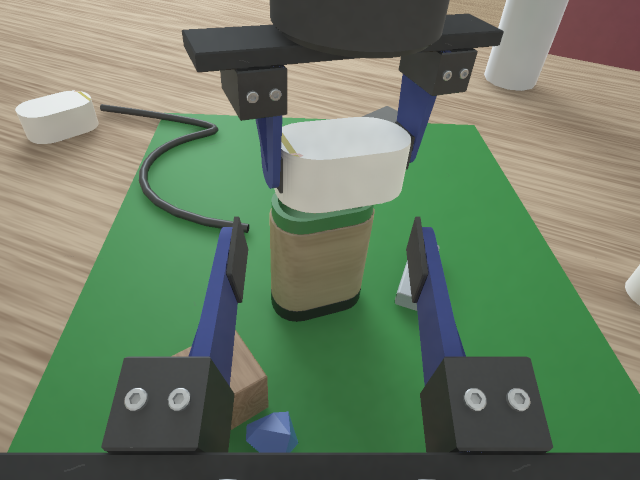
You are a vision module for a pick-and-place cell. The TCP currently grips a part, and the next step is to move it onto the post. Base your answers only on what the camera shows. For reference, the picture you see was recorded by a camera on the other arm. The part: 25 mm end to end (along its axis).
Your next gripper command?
Swing the part's upper end 4° nearer to the camera, pivoting on its lower end. Move the part 6.8 mm to the left and 14.7 mm further from the camera. Then slide it straight on.

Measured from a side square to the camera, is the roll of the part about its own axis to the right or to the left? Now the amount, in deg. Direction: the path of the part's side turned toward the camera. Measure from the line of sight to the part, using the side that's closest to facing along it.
Right, 25°
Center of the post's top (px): (324, 198)
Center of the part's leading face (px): (338, 187)
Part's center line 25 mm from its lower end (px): (343, 137)
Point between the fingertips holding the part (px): (340, 171)
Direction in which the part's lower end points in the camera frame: [-0.07, 0.79, 0.61]
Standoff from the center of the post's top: 18.2 mm
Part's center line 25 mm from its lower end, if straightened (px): (344, 139)
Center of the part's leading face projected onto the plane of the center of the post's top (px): (335, 217)
